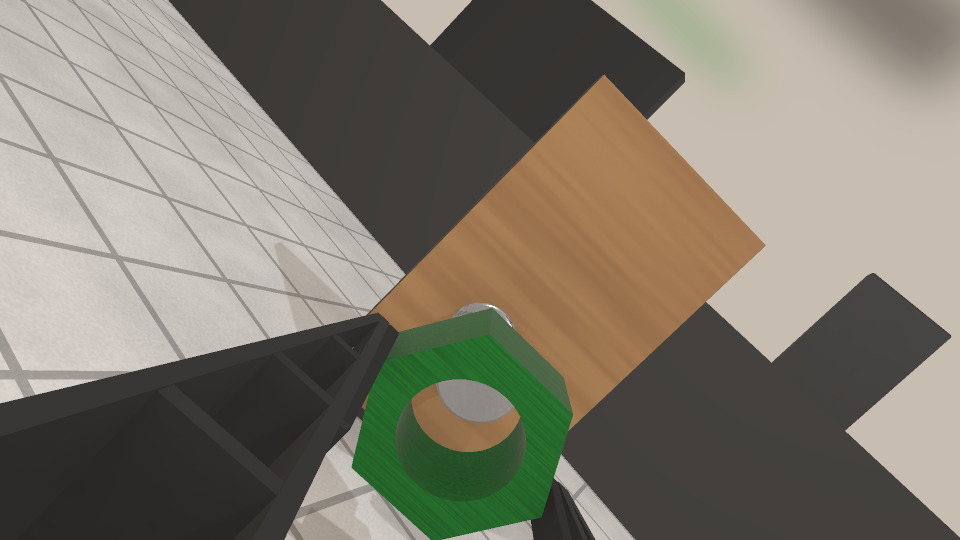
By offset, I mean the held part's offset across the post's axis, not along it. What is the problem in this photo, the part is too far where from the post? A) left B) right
A

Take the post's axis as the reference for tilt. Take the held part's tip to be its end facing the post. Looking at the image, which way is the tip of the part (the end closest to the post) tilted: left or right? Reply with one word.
right

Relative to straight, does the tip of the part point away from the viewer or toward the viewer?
toward

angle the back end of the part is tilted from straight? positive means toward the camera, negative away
-2°

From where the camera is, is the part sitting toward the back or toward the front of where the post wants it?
front

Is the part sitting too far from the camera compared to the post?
No
